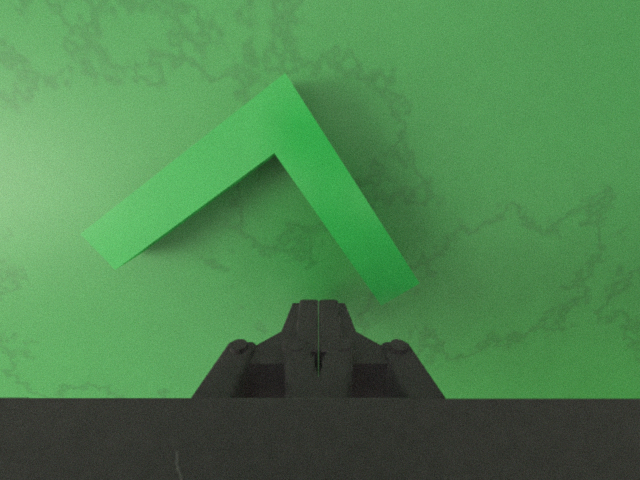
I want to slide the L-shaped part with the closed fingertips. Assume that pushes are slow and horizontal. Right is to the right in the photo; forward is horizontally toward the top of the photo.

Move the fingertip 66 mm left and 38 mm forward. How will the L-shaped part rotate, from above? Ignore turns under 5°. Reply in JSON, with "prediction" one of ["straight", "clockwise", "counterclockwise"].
{"prediction": "clockwise"}
